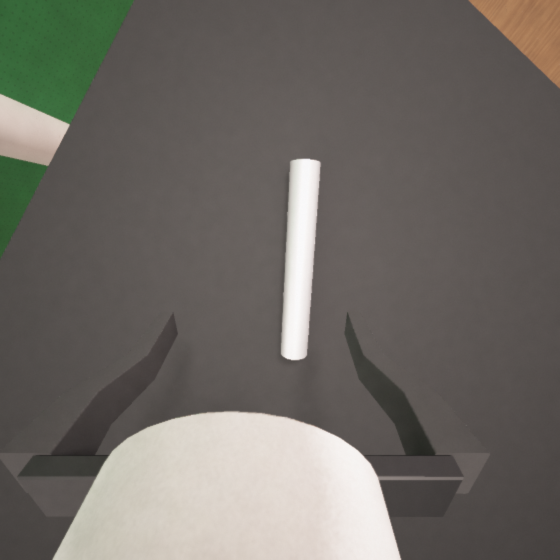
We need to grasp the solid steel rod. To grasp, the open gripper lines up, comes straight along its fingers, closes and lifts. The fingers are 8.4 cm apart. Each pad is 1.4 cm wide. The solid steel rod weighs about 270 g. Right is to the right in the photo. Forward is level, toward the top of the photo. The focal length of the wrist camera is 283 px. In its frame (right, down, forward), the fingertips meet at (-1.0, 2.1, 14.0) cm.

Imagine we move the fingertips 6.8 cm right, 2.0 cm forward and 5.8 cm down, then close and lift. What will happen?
A finger hits the solid steel rod on the way in.

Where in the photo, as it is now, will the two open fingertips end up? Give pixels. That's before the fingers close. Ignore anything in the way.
(304, 263) and (428, 263)

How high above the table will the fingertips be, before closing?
0.6 cm
